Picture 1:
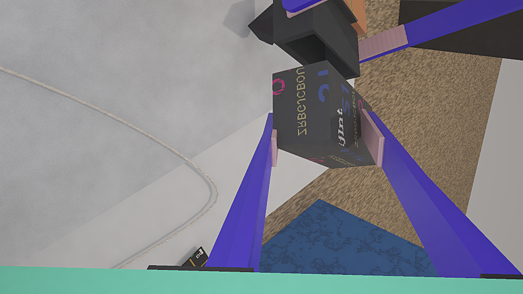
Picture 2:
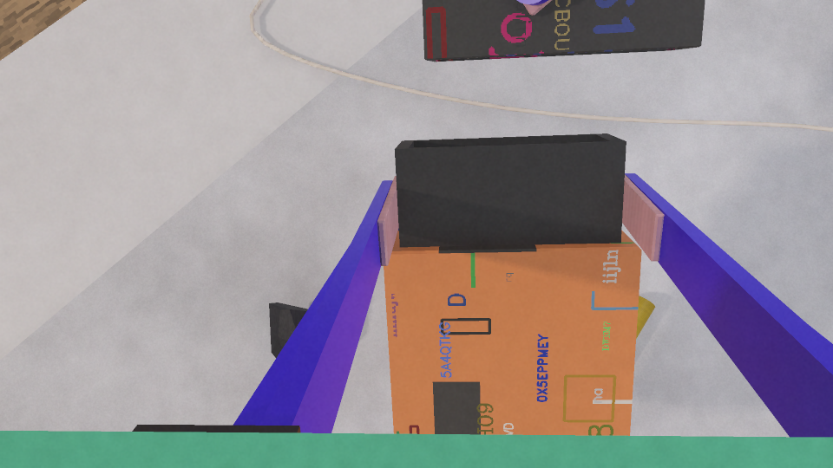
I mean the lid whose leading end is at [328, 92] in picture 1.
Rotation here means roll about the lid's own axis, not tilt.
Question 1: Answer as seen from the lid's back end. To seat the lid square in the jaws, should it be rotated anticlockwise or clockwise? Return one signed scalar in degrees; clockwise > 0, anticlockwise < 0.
26
